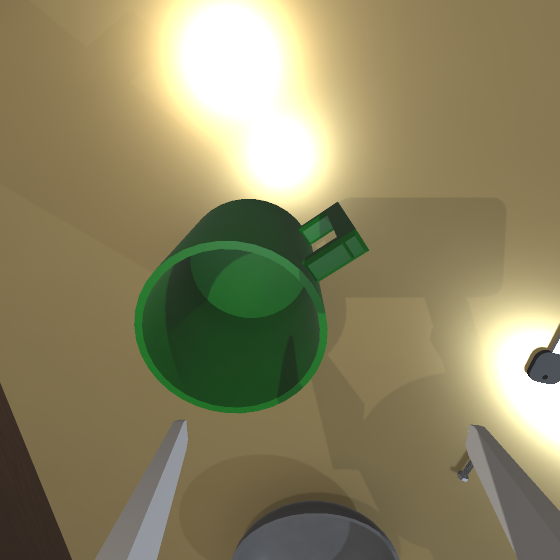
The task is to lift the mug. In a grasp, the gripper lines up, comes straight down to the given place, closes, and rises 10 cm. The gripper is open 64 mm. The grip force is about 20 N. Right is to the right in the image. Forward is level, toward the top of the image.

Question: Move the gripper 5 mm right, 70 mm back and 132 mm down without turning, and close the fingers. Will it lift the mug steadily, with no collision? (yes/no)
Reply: no

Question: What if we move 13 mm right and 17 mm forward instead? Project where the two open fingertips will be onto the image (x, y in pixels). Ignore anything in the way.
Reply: [242, 365] and [544, 369]

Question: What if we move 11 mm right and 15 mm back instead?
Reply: [237, 478] and [504, 483]
